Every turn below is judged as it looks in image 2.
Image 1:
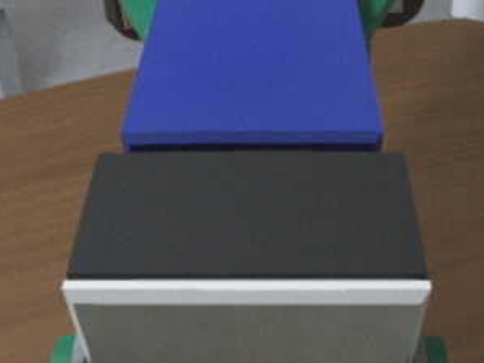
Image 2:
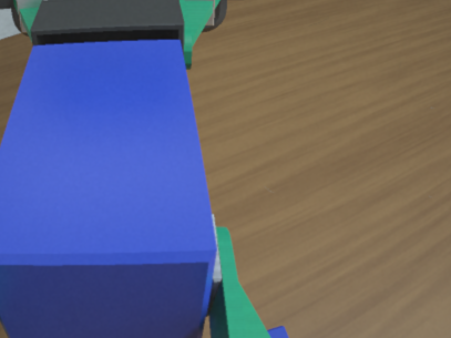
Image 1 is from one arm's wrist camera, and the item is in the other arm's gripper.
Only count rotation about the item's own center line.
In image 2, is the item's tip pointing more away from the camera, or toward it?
away
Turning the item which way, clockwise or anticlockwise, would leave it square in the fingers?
clockwise
